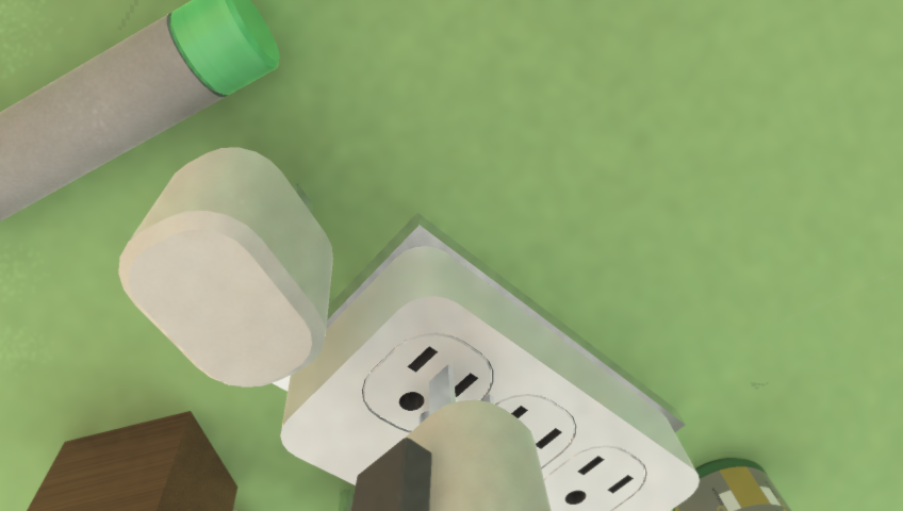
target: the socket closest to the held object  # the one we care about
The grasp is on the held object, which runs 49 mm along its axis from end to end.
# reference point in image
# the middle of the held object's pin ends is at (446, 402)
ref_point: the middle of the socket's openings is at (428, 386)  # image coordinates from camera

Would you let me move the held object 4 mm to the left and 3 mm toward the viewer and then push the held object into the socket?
Not yet. Tilt the held object's back end 3 degrees to the right and 4 degrees away from the viewer, pivoting on its leading end. Then make that move, and guide it straight in.
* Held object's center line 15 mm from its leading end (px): (449, 450)
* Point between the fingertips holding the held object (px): (458, 502)
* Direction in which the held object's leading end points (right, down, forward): [-0.05, -0.45, 0.89]
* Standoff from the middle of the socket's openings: 3 mm
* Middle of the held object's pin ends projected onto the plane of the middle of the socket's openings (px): (445, 393)
